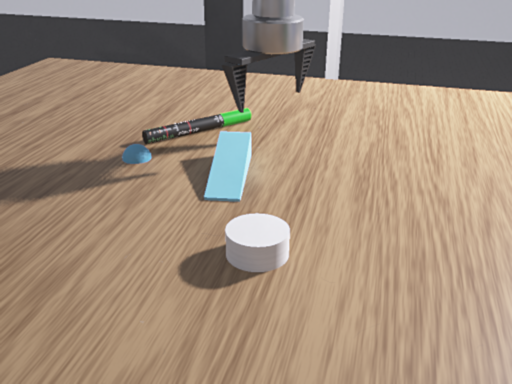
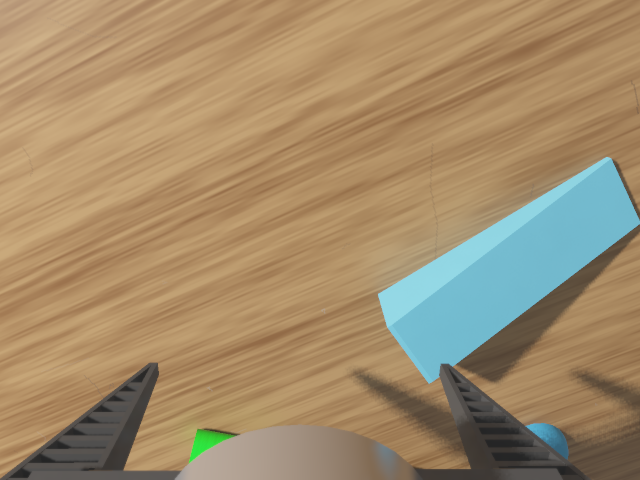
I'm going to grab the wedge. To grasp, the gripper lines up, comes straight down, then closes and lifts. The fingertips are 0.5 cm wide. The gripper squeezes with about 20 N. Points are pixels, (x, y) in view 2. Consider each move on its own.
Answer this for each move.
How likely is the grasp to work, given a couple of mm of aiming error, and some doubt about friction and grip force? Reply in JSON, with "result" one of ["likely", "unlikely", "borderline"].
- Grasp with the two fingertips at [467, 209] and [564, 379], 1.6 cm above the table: {"result": "borderline"}
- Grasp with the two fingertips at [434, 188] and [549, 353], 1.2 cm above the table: {"result": "likely"}
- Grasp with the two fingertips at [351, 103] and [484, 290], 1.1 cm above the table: {"result": "unlikely"}
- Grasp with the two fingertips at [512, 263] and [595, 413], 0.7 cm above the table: {"result": "unlikely"}
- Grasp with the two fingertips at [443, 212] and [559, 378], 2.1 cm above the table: {"result": "unlikely"}
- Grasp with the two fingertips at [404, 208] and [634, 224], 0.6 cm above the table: {"result": "unlikely"}
